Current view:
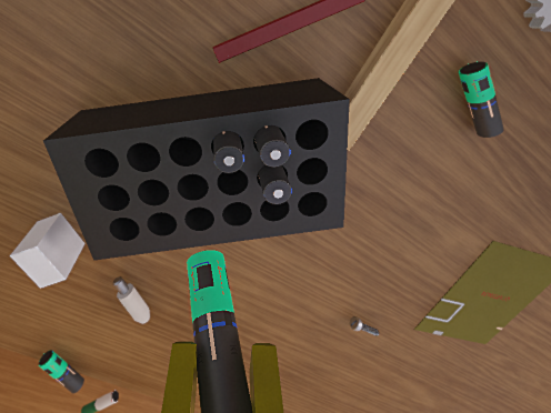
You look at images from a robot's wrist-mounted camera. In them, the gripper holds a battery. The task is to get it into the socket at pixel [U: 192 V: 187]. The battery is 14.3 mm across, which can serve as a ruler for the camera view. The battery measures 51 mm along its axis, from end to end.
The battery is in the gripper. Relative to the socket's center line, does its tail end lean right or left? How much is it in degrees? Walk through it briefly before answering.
Tip at [205, 259]
30 mm back along its center line: [217, 348]
If it were straight, that would be at [203, 335]
The difference has a component of 16.4 px right
At about 3.27 px/mm, that's 16.4 / 3.27 = 5.0 mm
Its tail end leans asin(5.0 / 30) = 10° that way, so its tip points left
Final answer: right, 10°
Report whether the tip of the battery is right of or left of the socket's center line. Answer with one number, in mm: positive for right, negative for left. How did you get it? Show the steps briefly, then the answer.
Tip at [205, 259], socket at [192, 187]
Gap along the axis ≈ 52.3 mm
Pushed straight in, it lands at [207, 185]
Its miss has a component of 14.2 px right
Scale that way ≈ 1.86 px/mm
Offset = 14.2 / 1.86 = 7.6 mm
Final answer: 7.6
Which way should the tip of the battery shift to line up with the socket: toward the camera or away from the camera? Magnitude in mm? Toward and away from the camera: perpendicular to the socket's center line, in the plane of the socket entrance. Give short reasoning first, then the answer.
Tip at [205, 259], socket at [192, 187]
Gap along the axis ≈ 52.3 mm
Pushed straight in, it lands at [207, 185]
Its miss has a component of 2.4 px toward the camera
Scale that way ≈ 1.57 px/mm
Offset = 2.4 / 1.57 = 1.5 mm
Final answer: away, 1.5 mm
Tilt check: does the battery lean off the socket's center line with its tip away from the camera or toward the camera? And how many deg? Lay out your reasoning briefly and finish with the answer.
If it were straight, the battery would be seen about 45° from end-on
It's seen about 63° from end-on
Its tail end leans 63 - 45 = 18° away from the camera, so its tip points toward the camera
Final answer: toward, 18°
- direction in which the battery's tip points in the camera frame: [-0.19, -0.67, 0.72]
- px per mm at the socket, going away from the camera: 1.6
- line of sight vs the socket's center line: 33°
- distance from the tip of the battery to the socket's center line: 7.8 mm
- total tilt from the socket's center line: 19°
